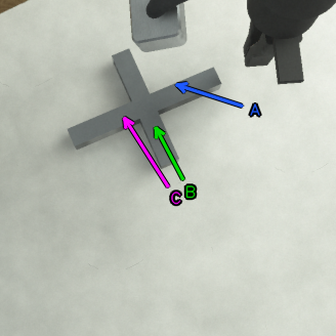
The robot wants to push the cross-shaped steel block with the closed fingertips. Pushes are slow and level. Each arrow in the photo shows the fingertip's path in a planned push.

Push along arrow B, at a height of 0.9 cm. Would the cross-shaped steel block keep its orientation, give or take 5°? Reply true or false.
true
